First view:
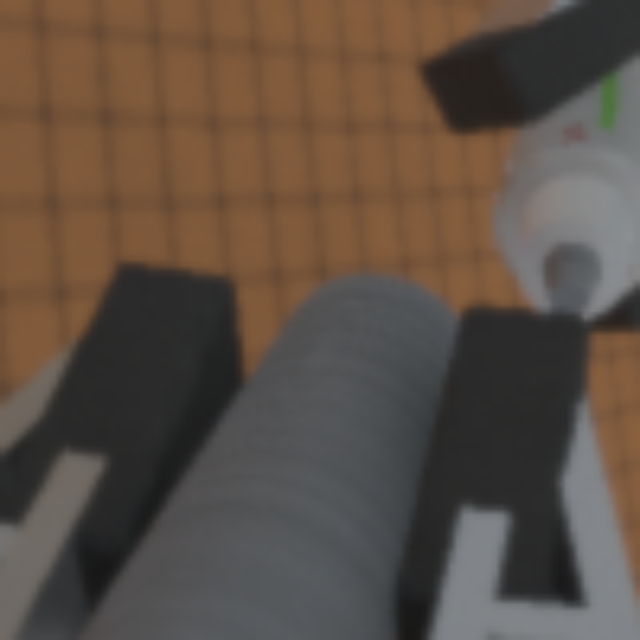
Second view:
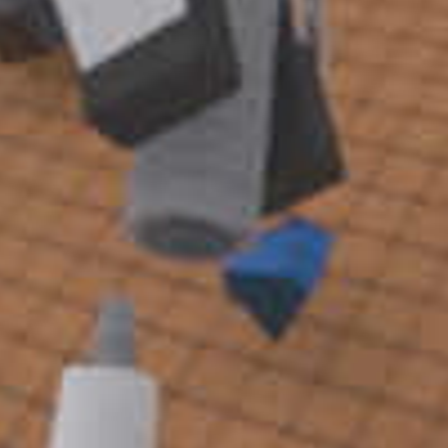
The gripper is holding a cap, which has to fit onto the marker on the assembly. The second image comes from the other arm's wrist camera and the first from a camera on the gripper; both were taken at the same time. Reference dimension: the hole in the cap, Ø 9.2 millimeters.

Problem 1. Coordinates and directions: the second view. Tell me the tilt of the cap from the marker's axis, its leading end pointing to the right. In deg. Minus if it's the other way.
0
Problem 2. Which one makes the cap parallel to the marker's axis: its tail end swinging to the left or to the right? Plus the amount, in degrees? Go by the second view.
0°
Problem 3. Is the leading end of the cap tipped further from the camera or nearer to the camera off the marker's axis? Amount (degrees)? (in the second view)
3° nearer
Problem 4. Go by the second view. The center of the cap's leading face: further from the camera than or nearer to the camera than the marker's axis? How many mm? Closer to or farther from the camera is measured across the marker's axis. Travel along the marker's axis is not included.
9 mm further
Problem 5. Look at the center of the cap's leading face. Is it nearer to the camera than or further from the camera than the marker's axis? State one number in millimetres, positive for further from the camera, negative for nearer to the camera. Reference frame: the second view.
9
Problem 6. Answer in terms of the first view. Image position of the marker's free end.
[568, 301]
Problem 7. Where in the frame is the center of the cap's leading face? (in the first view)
[379, 364]
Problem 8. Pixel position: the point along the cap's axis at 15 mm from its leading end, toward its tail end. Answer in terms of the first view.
[322, 482]
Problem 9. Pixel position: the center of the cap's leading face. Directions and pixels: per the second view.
[189, 240]
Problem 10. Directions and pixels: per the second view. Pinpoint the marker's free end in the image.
[119, 301]
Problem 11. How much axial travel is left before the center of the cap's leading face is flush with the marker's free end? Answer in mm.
9 mm
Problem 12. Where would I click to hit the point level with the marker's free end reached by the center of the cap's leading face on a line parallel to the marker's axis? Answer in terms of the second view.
[179, 338]
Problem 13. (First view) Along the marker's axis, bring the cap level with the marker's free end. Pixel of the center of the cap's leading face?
[399, 312]
